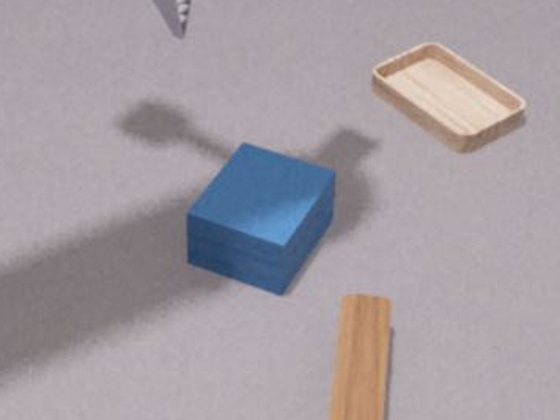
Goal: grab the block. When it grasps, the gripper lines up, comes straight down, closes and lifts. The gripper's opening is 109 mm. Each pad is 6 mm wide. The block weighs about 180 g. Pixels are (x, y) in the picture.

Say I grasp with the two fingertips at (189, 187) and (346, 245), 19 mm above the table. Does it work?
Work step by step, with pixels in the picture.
Way in: clear.
The fingers overlap it by 22 mm from their tips.
Width at the pads: 63 mm
Once gripped, the pads press on it head-on.
Weight: about 180 g
Center of mass: (261, 217), 4 mm horizontally from the middle of where it's gripped
The pads can hold that.
Answer: Yes
